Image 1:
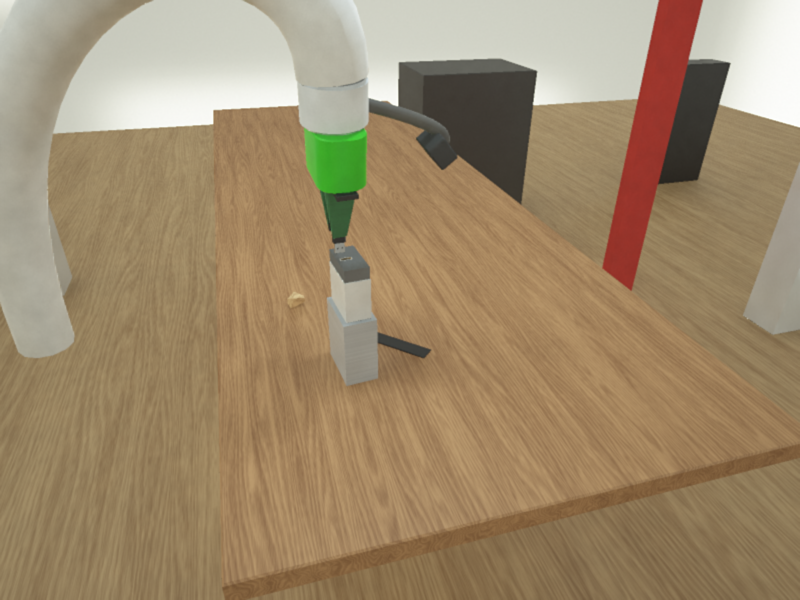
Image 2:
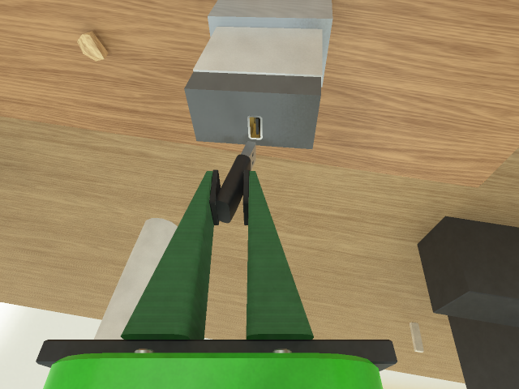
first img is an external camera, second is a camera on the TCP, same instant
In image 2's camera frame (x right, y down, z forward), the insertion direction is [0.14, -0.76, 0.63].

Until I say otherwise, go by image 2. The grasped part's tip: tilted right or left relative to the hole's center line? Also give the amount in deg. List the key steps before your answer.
Tip at [251, 150]
30 mm back along its center line: [231, 194]
If it were straight, that would be at [241, 196]
The difference has a component of 10.5 px left
At about 2.28 px/mm, that's 10.5 / 2.28 = 4.6 mm
Its tail end leans asin(4.6 / 30) = 9° that way, so its tip points right
Final answer: Right, 9°

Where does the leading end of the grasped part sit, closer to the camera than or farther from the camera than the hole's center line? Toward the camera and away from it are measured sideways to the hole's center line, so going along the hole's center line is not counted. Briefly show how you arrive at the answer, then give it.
Image 2: tip at [251, 150], hole at [255, 127]
Image 1: tip at [339, 252], hole at [345, 258]
Let g be the gap along the axis, d the offset away from image 2's camera, and s the offset to the right in image 2
s ≈ 0.9 mm
In image 2 it looks 11.3 mm out along the axis: 0.62 g + 0.78 d = 11.3
In image 1 it looks 8.0 mm out along the axis: 0.9 g - 0.03 d - 0.44 s = 8.0
Solving: g = 9.6 mm, d = 6.9 mm
Final answer: Farther
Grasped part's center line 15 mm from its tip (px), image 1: [339, 240]
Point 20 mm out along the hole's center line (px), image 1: [345, 243]
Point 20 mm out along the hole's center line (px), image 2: [249, 154]
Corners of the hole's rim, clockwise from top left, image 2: [249, 116], [260, 117], [260, 138], [250, 137]
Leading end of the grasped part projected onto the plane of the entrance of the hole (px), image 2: [254, 138]
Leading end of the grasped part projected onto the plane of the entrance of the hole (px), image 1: [340, 259]

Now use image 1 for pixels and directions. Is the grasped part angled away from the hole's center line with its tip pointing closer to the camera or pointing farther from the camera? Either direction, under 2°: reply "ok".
Closer

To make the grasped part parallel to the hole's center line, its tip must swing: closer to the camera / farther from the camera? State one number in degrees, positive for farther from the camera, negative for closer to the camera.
9

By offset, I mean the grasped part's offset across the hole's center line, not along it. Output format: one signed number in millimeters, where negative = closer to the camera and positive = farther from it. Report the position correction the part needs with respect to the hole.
1.3

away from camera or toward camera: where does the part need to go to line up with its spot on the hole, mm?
away from camera, 1.3 mm
